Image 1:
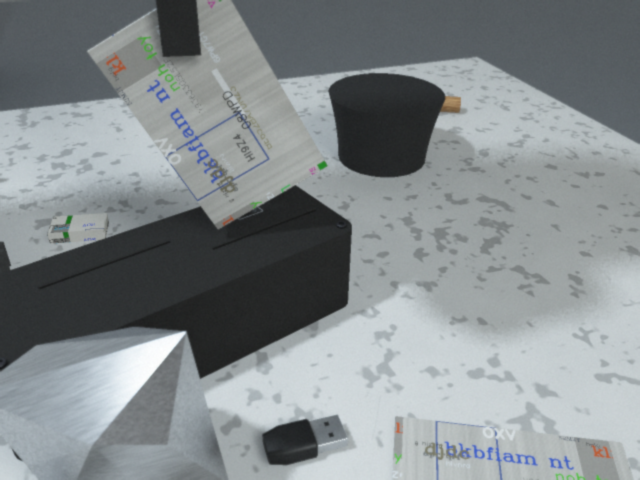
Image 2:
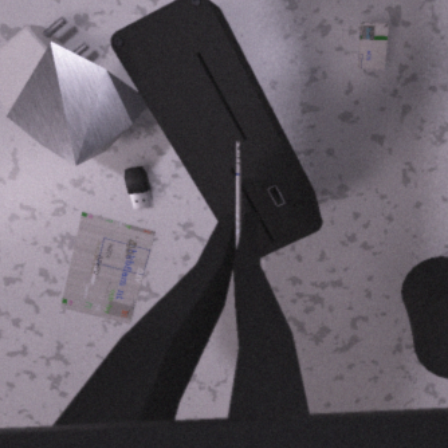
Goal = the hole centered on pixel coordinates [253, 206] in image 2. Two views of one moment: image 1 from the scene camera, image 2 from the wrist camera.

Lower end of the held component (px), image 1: [272, 197]
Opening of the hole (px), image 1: [267, 227]
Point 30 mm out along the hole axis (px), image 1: [265, 167]
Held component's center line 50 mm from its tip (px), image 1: [206, 97]
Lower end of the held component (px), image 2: [240, 225]
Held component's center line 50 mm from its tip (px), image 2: [239, 225]
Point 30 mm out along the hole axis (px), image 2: [248, 232]
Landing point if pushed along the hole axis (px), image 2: [244, 210]
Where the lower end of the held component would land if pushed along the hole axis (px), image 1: [273, 234]
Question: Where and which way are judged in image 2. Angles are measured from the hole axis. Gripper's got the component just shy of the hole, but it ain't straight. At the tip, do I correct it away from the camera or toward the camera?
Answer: Toward
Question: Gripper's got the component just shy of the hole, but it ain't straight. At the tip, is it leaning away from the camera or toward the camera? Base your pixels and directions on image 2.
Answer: Away
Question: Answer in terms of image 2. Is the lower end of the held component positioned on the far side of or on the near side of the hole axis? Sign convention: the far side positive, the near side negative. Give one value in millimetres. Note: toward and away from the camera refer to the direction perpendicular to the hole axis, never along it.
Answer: 3
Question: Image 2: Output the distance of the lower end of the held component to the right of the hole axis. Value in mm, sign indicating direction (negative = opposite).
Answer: -5
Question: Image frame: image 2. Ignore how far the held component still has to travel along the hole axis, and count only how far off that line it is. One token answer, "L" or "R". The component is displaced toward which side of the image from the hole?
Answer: L
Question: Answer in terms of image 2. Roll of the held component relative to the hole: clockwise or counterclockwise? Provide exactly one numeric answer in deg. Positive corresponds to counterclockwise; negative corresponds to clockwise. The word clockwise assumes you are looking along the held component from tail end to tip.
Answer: -26
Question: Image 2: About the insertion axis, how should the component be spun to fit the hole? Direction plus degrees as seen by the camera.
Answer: CCW 26°
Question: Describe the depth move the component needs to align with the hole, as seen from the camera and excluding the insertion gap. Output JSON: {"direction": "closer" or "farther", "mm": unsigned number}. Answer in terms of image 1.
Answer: {"direction": "farther", "mm": 5}
